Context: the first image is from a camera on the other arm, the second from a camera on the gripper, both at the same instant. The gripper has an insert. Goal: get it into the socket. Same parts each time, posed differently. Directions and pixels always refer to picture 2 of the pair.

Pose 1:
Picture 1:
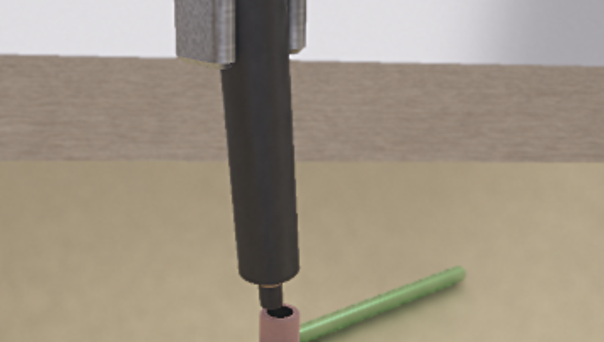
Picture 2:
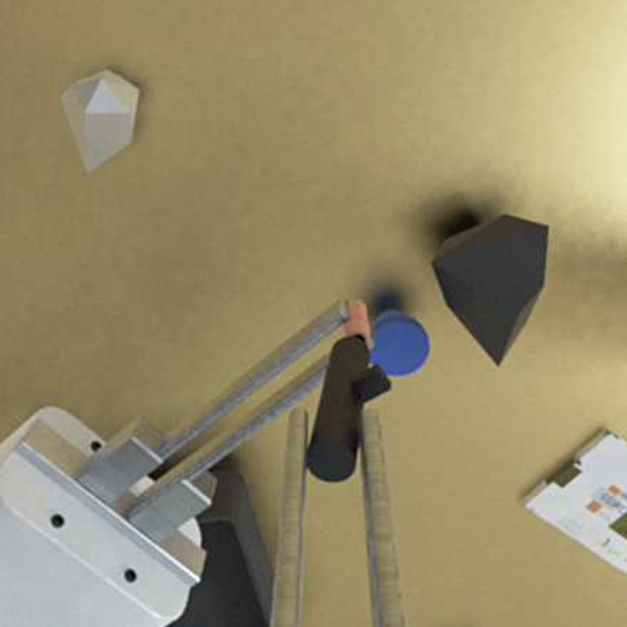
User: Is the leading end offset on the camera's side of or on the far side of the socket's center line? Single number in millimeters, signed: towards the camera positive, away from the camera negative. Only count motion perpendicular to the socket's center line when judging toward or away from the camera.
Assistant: 1.0
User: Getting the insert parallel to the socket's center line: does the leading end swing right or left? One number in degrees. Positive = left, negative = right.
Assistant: 6.8

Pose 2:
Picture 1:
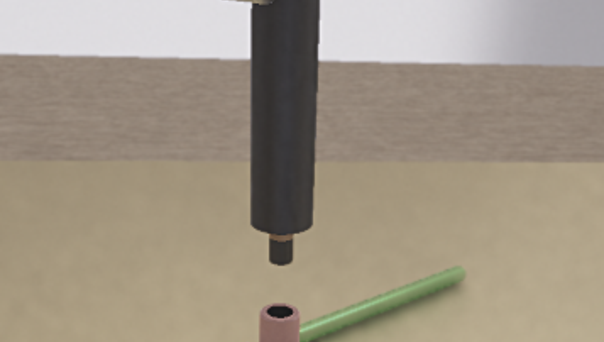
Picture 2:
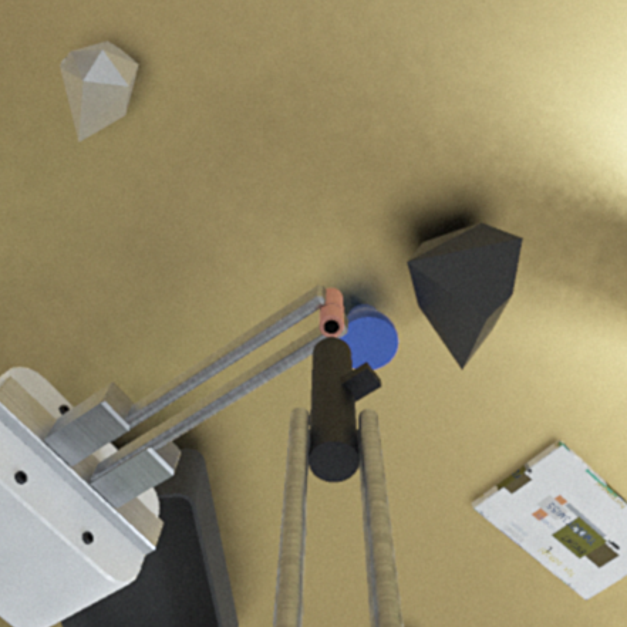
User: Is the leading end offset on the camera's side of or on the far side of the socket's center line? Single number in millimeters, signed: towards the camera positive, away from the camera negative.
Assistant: 0.0
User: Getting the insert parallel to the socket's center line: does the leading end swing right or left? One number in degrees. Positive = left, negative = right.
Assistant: 0.0

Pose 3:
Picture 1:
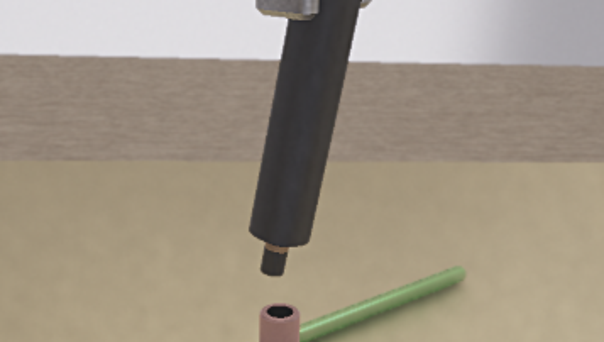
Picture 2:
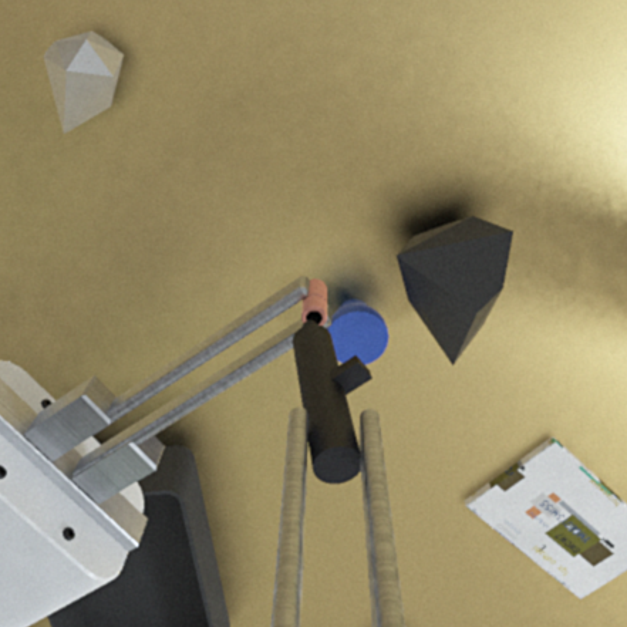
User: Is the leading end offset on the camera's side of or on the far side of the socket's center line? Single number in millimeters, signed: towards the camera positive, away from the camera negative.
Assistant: 1.1
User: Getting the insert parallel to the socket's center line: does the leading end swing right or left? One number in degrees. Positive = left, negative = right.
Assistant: -7.7

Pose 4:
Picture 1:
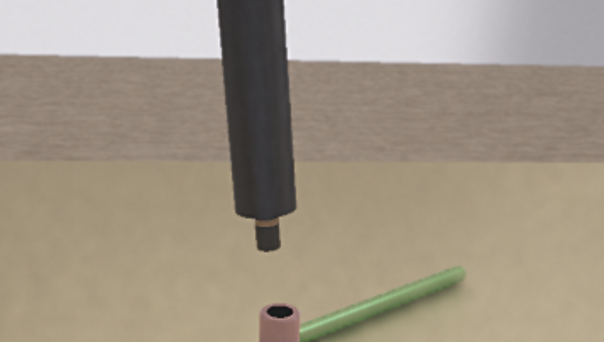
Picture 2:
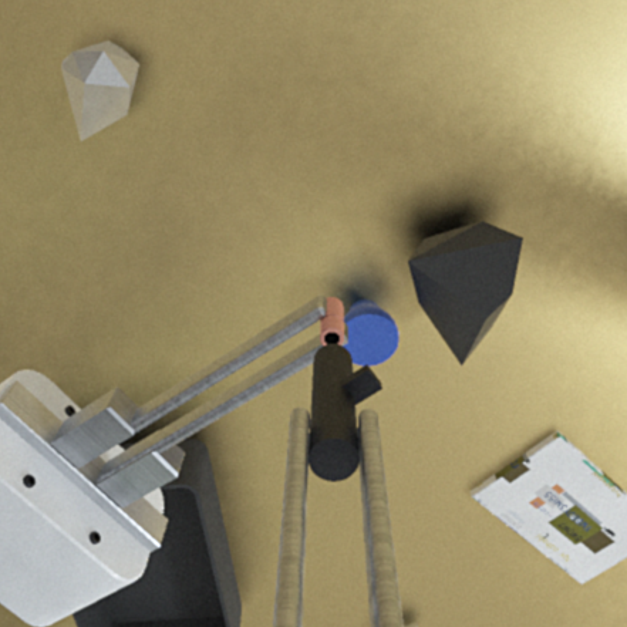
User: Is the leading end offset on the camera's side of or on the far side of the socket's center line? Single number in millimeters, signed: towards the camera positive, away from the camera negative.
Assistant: 3.0
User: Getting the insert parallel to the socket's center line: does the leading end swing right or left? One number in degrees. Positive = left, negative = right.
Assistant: 0.0

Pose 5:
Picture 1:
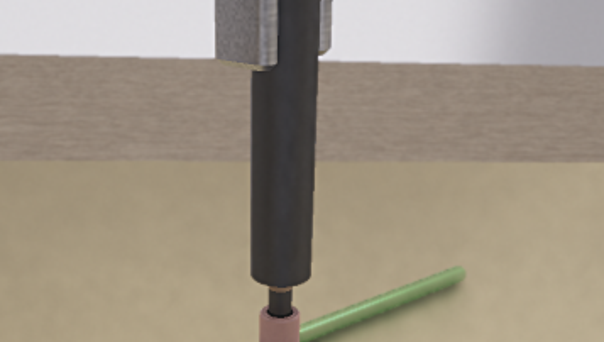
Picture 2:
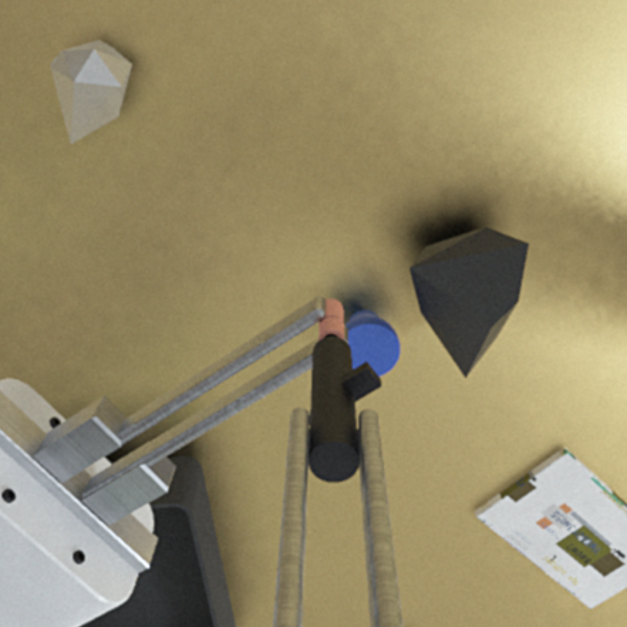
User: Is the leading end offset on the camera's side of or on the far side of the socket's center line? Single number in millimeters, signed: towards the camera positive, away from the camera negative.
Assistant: 0.0
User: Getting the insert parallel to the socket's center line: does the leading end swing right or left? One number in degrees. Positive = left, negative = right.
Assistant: 0.0

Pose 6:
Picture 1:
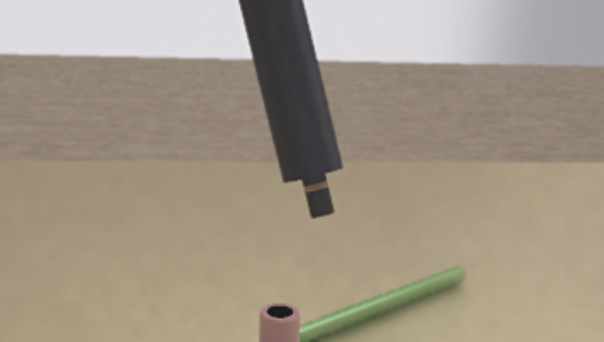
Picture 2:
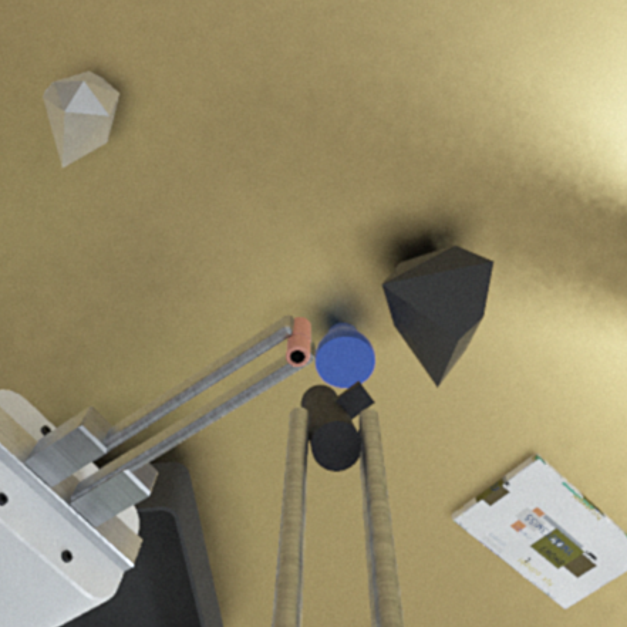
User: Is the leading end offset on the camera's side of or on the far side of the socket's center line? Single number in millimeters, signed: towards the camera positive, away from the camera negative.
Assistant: -4.3
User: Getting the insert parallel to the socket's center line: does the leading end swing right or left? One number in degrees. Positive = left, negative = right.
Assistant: -3.5
